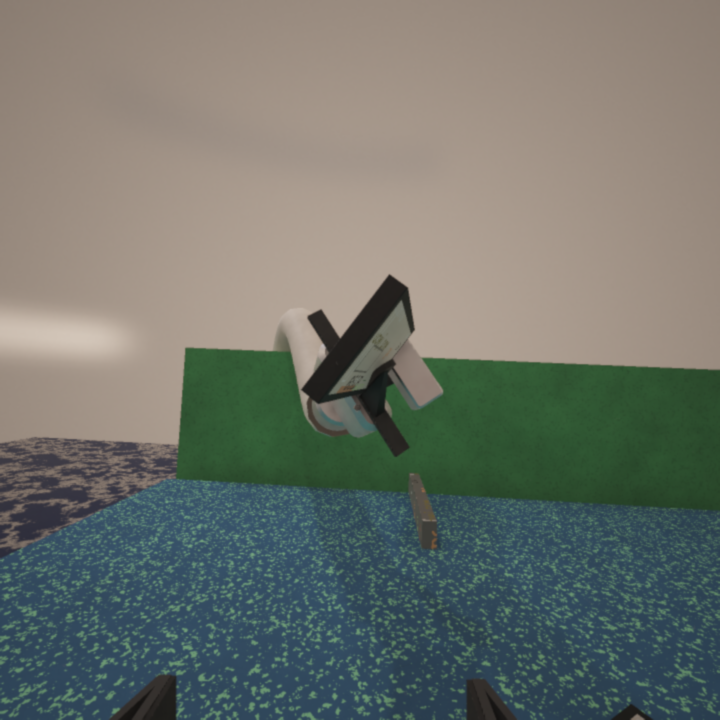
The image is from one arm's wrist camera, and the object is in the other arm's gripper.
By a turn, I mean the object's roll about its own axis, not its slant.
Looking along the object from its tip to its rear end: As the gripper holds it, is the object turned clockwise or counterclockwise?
Counterclockwise
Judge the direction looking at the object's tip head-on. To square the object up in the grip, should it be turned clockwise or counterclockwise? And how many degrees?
19° clockwise
